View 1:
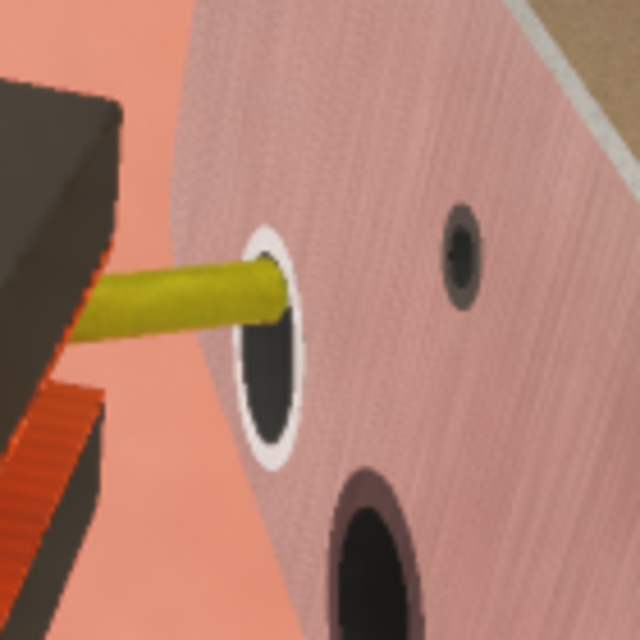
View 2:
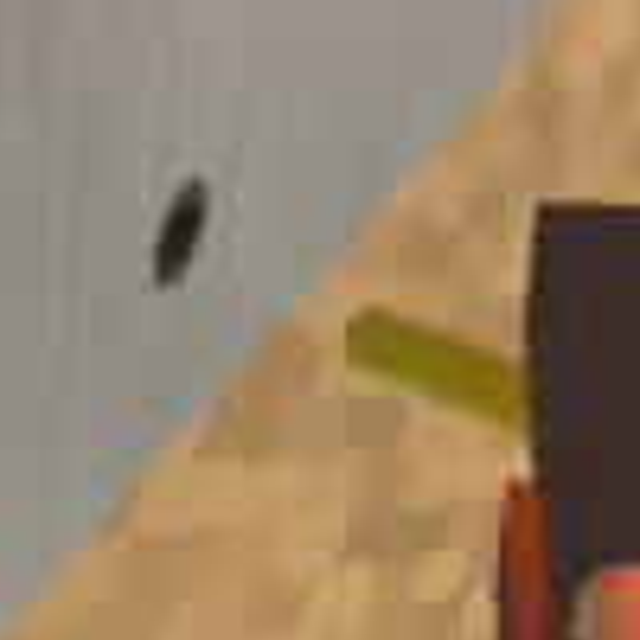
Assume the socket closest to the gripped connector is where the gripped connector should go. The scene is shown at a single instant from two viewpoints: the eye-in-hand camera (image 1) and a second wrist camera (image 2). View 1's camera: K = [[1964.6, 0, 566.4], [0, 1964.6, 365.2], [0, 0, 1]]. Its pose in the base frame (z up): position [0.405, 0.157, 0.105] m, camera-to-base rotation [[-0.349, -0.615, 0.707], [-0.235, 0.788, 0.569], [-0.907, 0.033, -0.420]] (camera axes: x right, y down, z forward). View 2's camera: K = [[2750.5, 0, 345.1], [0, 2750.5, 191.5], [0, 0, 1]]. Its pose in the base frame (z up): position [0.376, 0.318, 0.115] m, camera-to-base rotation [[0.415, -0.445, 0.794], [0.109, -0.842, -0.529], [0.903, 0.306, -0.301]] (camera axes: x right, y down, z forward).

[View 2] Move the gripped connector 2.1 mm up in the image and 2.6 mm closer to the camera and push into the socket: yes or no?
No. That move goes the wrong way. Tilt the gripped connector's back end 6 degrees farther from the camera, pivoting on its leading end. Shift the gripped connector 2.1 mm up in the image and 2.6 mm farther from the camera. Then guide it straight in.
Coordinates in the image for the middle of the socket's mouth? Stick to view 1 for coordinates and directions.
(461, 257)
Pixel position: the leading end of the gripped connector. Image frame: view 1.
(280, 288)
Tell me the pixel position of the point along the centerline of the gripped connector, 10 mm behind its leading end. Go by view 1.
(122, 305)
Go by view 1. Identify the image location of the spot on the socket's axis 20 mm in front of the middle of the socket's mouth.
(161, 260)
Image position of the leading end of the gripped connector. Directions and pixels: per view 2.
(354, 332)
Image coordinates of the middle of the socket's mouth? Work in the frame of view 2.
(180, 233)
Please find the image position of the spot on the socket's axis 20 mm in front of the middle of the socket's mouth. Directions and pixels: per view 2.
(482, 340)
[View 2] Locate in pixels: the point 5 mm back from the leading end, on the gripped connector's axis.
(429, 361)
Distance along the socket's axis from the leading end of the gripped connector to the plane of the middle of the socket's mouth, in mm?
13.3 mm
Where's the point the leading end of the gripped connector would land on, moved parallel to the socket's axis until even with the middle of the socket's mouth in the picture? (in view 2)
(154, 261)
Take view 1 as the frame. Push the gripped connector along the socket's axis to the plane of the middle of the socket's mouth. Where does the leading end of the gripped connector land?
(478, 285)
